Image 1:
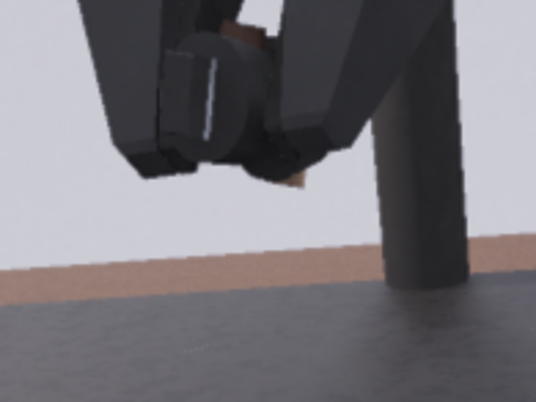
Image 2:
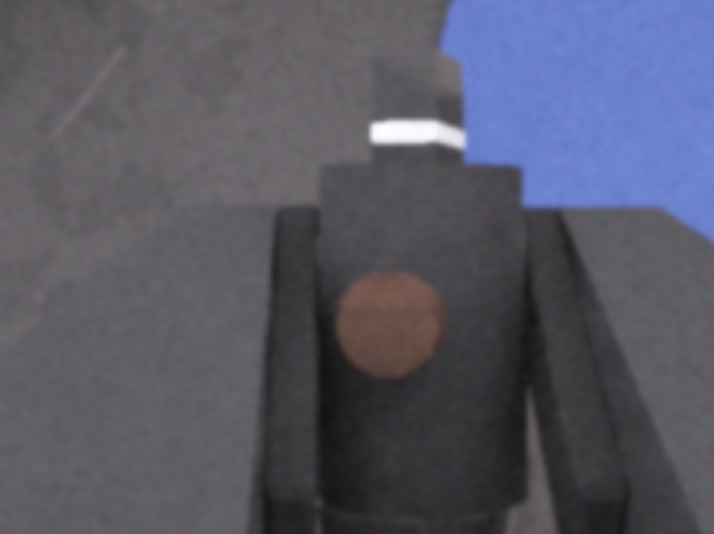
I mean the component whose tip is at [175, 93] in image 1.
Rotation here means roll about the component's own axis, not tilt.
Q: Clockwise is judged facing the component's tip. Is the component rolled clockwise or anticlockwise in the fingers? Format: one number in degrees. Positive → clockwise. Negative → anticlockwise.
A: 15
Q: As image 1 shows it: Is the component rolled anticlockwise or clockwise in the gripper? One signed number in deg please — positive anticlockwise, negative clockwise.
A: -15
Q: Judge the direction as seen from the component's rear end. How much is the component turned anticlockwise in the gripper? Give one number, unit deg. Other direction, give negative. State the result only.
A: 15
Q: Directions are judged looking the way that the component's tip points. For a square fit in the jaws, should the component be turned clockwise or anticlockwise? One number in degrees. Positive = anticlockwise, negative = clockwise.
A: -15
